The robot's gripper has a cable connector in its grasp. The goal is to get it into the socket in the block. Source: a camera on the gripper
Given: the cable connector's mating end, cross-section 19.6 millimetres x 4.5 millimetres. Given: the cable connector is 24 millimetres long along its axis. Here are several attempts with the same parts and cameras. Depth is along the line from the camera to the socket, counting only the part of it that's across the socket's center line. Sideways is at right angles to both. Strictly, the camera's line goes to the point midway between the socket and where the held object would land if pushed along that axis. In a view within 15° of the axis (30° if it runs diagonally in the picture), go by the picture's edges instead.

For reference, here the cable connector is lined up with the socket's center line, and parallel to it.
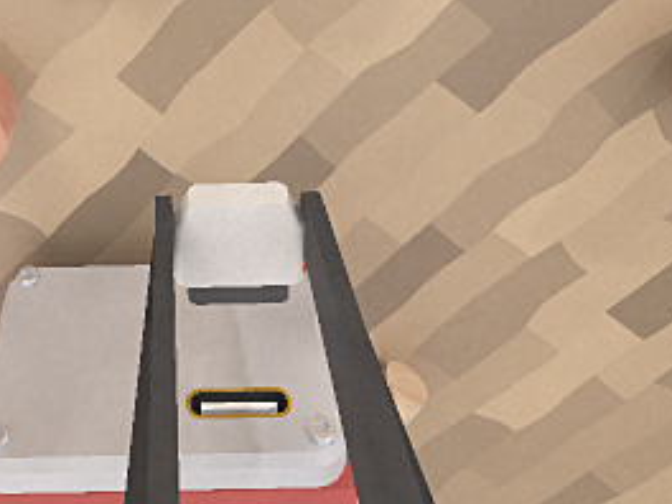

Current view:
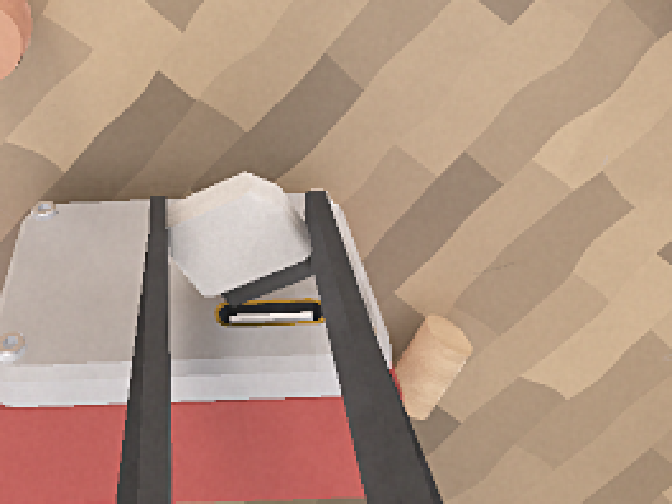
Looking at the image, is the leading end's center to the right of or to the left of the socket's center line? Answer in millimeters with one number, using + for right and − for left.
0

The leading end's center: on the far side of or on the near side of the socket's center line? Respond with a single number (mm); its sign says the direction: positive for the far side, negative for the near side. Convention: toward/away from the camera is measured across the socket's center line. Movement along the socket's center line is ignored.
2

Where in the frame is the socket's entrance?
(271, 312)

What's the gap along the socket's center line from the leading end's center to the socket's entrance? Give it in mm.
5 mm

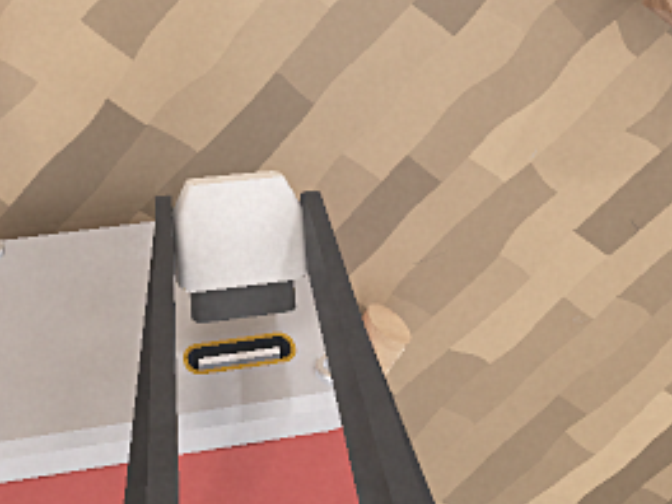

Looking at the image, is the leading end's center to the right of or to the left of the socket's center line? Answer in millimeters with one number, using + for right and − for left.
1

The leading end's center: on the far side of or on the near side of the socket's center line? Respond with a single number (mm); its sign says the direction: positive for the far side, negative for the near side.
-2

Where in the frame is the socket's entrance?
(239, 352)

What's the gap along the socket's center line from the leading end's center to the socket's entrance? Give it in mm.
12 mm

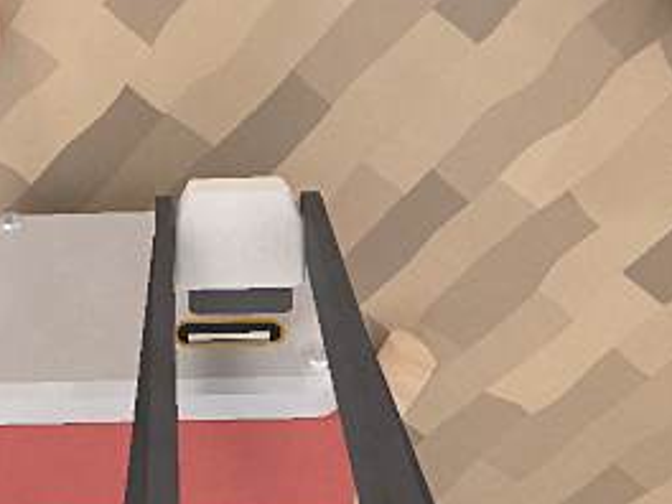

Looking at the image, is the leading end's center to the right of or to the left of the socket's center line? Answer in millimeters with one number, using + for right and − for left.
2

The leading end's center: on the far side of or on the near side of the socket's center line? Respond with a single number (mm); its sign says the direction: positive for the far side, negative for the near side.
-1

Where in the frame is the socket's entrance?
(228, 332)

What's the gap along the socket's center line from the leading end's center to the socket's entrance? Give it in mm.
7 mm

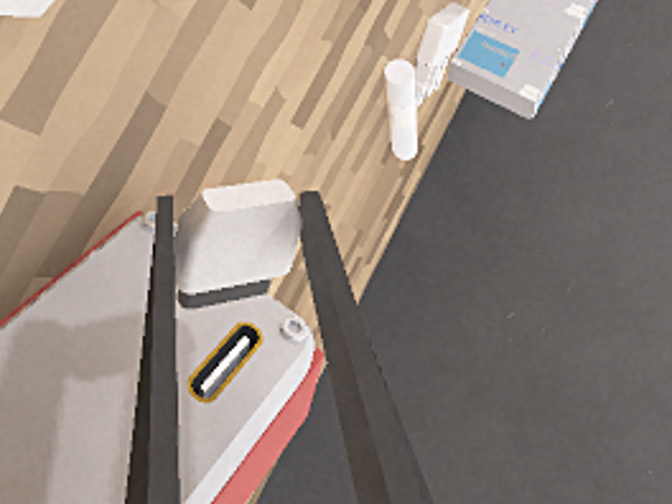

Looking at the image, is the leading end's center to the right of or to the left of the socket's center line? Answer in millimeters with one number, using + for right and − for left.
-3

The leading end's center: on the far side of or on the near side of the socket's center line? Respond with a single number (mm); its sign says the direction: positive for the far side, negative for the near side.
-2

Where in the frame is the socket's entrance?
(226, 360)

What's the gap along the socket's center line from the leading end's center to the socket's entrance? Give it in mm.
22 mm

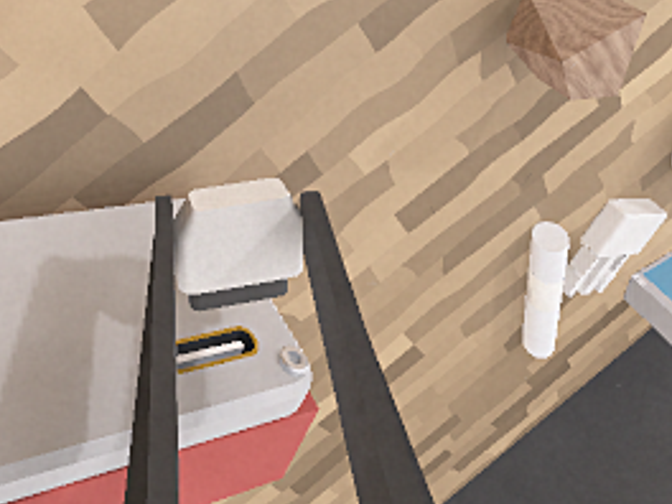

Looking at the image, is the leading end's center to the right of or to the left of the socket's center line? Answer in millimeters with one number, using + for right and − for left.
1

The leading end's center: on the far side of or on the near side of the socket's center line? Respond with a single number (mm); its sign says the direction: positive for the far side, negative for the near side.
3

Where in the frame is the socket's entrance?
(211, 348)

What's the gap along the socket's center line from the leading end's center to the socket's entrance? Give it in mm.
13 mm
